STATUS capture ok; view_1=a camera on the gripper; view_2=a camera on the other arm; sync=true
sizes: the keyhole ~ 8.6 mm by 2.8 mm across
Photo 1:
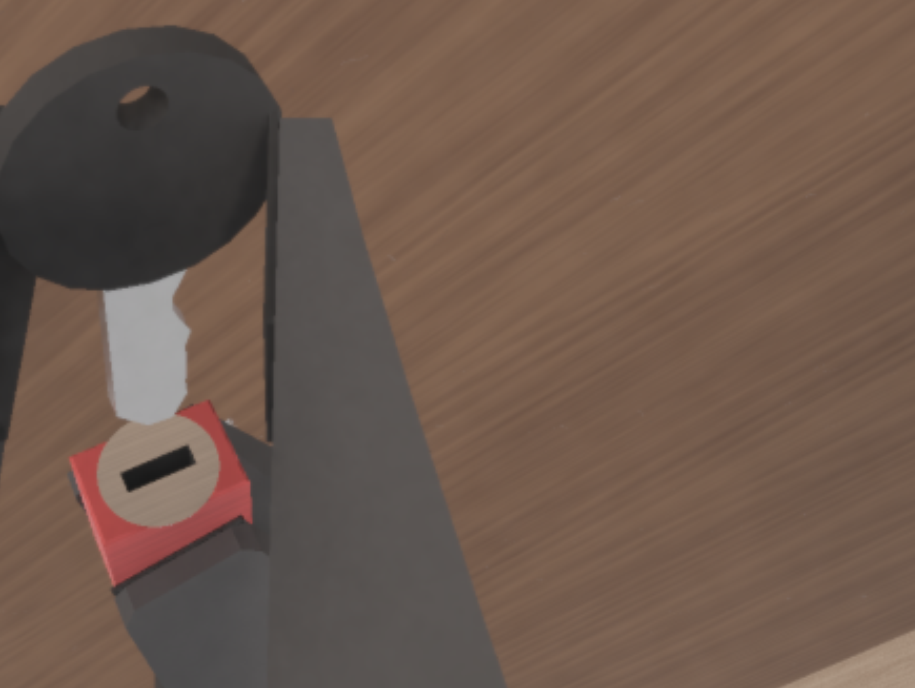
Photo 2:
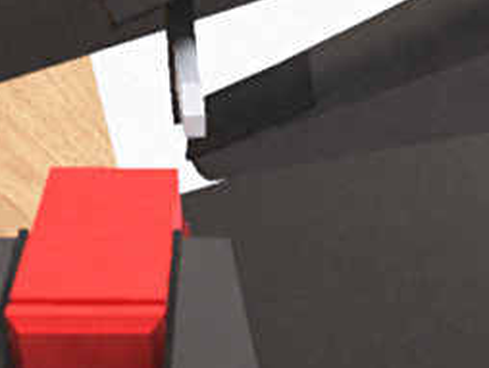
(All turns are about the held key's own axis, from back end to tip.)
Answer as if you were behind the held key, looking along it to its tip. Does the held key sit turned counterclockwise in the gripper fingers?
Yes
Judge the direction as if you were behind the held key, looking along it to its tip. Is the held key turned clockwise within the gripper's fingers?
No
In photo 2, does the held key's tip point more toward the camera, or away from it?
Toward
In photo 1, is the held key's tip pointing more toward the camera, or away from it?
Away
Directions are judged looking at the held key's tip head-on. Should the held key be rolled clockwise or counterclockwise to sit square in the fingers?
Counterclockwise
